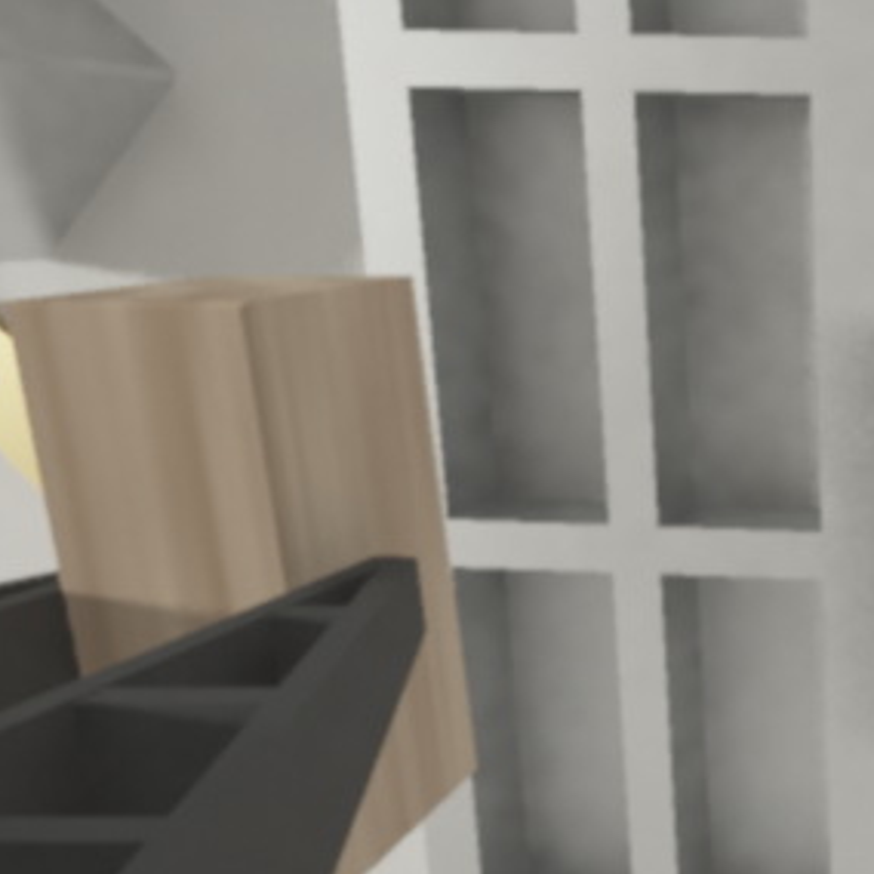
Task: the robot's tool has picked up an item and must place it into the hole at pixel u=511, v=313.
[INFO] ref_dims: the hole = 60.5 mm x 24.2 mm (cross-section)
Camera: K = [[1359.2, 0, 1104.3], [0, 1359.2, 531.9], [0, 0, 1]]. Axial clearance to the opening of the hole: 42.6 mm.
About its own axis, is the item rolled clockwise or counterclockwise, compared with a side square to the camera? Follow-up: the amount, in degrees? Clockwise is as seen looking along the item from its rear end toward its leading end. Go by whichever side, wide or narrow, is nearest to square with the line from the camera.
25° clockwise
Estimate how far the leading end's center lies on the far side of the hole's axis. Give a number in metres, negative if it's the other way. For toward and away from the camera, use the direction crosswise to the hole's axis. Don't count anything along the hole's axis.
0.0059
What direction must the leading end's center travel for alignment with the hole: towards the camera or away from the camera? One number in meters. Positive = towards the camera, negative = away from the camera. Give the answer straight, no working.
0.0059
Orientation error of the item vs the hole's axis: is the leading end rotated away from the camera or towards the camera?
Away
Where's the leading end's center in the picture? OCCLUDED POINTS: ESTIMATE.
(354, 533)
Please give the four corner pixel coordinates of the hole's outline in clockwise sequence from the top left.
(406, 85), (581, 89), (609, 525), (447, 519)
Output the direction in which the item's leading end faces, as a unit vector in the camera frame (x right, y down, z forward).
[0.00, -0.26, 0.97]
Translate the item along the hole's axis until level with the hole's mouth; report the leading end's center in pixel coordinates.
(526, 464)
